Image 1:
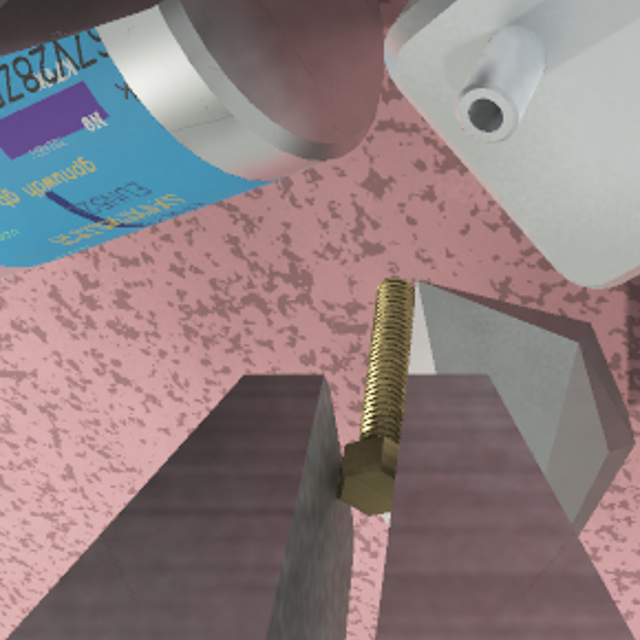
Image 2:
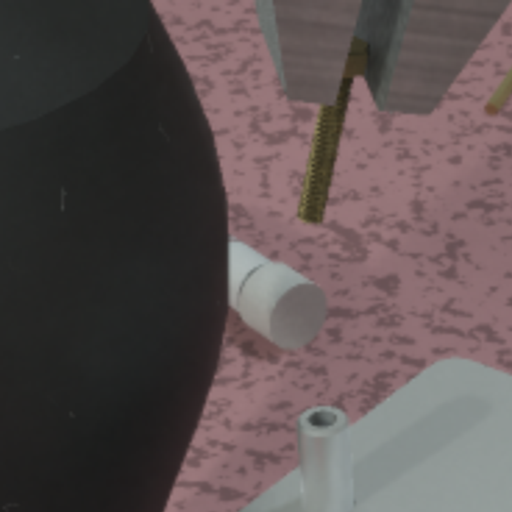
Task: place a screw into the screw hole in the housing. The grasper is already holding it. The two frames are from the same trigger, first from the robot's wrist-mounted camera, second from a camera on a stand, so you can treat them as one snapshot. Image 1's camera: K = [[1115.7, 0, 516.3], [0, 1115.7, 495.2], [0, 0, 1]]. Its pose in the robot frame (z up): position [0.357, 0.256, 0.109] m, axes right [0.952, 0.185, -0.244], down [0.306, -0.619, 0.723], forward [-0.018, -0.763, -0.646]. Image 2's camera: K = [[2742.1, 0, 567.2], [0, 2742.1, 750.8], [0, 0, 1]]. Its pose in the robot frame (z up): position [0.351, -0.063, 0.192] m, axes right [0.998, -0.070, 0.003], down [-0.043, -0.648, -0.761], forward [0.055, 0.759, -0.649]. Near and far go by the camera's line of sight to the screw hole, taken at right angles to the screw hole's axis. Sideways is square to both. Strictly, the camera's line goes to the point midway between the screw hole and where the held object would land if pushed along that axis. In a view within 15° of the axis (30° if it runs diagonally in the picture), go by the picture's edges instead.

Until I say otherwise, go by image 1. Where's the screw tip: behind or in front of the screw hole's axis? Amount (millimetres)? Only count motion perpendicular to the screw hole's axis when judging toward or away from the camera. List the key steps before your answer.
Image 1: tip at [396, 291], screw hole at [485, 115]
Image 2: tip at [309, 218], screw hole at [322, 419]
Let g be the gap along the axis, d the offset away from image 1's camera, and s the offset to the right in image 1
s ≈ 0.2 mm
In image 1 it looks 14.5 mm out along the axis: 0.55 g + 0.84 d = 14.5
In image 2 it looks 21.4 mm out along the axis: 0.83 g - 0.53 d - 0.16 s = 21.4
Solving: g = 26.0 mm, d = 0.3 mm
Answer: 0.3 mm behind
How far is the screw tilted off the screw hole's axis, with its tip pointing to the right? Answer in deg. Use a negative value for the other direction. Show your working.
Tip at [396, 291]
20 mm back along its center line: [374, 488]
If it were straight, that would be at [300, 476]
The difference has a component of 71.2 px to the right
At about 15.52 px/mm, that's 71.2 / 15.52 = 4.6 mm
Its tail end leans asin(4.6 / 20) = 13° that way, so its tip points to the left
Answer: -13
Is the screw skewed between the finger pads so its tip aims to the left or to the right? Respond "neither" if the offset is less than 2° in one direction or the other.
neither
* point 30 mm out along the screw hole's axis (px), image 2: [307, 182]
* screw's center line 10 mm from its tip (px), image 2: [327, 134]
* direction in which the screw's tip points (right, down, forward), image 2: [-0.24, 0.76, 0.60]
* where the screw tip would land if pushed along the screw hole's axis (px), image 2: [322, 421]
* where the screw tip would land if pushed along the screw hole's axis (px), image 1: [485, 120]
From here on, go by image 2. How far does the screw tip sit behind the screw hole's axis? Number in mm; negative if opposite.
-0.5
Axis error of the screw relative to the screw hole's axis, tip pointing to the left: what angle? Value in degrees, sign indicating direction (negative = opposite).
+14
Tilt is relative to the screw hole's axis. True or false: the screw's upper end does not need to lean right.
true
